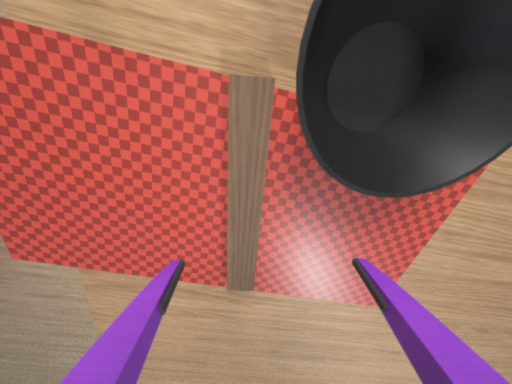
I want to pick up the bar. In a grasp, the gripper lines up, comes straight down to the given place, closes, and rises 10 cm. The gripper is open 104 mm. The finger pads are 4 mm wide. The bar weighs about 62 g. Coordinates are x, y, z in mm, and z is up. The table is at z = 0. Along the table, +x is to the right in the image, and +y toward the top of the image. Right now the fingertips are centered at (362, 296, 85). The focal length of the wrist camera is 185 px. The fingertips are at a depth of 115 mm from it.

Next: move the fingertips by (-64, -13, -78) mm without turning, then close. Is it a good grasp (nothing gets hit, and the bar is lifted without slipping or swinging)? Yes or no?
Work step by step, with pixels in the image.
Open fingertips: (149, 213) and (251, 213)
Their height above the table: 7 mm
Way in: a finger hits the bar at (252, 217).
Answer: No
